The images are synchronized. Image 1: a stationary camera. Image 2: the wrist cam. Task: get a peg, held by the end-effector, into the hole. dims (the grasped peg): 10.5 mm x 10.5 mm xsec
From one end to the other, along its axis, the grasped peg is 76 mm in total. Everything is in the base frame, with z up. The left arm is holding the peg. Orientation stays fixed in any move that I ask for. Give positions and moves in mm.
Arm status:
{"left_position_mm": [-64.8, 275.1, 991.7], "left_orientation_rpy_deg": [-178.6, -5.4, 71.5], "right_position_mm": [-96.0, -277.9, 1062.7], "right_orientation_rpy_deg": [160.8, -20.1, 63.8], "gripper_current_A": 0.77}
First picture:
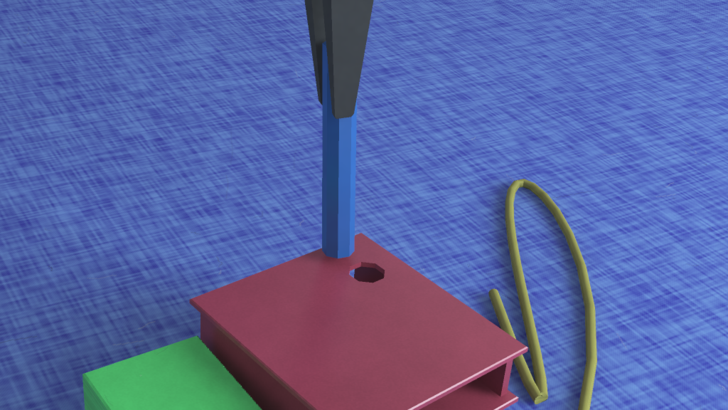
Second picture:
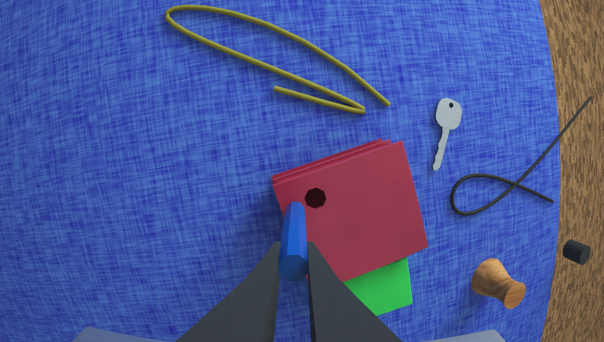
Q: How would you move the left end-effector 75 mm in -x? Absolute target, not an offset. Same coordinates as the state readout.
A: [-139.8, 275.1, 991.7]
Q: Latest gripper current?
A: 0.77 A
